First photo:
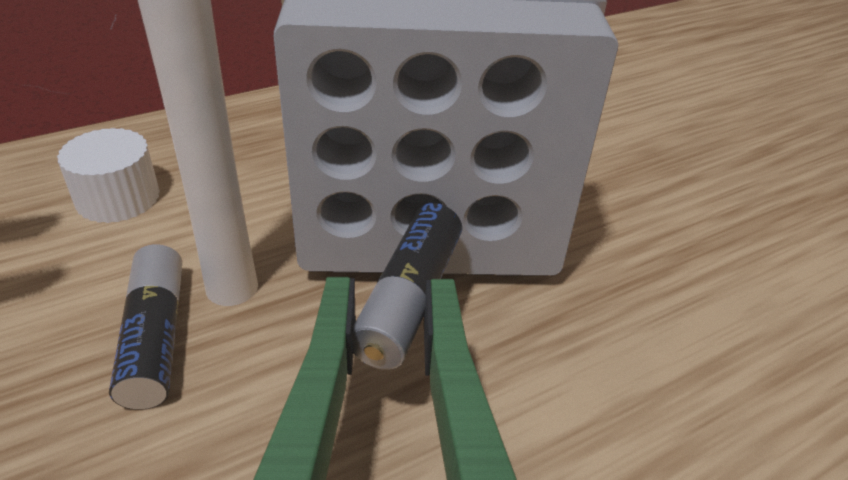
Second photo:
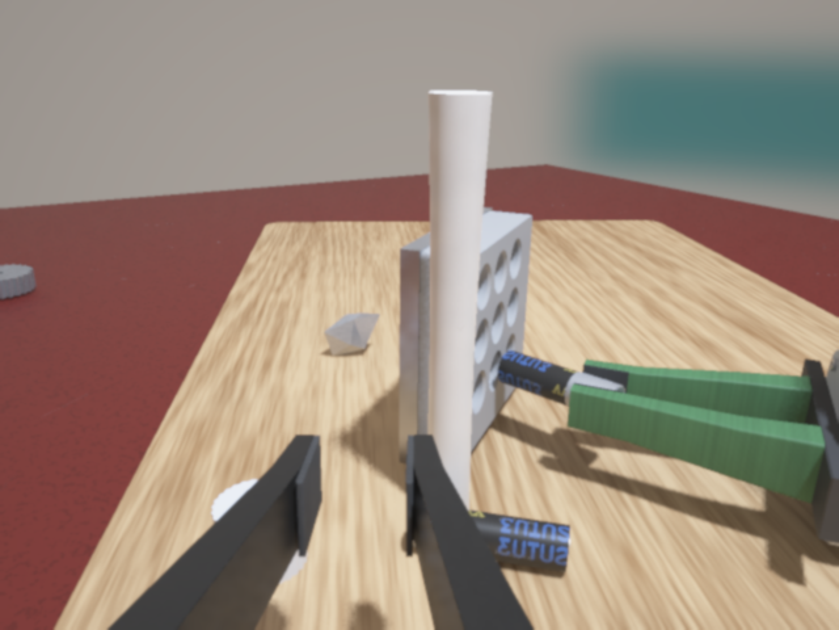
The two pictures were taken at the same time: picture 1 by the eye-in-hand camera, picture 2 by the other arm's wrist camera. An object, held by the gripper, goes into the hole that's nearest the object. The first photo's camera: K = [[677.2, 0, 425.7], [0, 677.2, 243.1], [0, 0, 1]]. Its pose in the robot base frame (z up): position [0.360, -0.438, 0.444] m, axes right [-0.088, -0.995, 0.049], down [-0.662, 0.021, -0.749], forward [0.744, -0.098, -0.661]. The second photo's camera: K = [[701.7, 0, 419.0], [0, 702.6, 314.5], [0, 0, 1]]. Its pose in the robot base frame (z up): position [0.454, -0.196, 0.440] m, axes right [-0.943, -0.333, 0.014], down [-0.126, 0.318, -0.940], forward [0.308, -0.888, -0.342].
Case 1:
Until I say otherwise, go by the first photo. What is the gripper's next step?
Swing the object's tail end 19° right and 2° away from the camera, pivoting on its tip. Move the object 5.3 mm left. Then guide it straight in.
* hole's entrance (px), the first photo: (420, 216)
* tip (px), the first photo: (438, 223)
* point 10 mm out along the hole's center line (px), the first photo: (420, 239)
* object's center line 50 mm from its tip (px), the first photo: (375, 349)
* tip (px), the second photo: (507, 366)
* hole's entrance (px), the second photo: (495, 371)
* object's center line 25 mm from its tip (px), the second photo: (558, 384)
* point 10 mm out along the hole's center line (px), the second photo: (519, 375)
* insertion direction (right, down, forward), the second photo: [-0.92, -0.15, 0.36]
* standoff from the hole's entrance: 3.2 mm
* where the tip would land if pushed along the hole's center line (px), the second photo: (499, 365)
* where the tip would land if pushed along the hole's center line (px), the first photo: (438, 215)
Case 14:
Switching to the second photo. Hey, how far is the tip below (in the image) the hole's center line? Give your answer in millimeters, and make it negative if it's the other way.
-2.7
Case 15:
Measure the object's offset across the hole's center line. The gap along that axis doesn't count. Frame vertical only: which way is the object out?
Toward the top
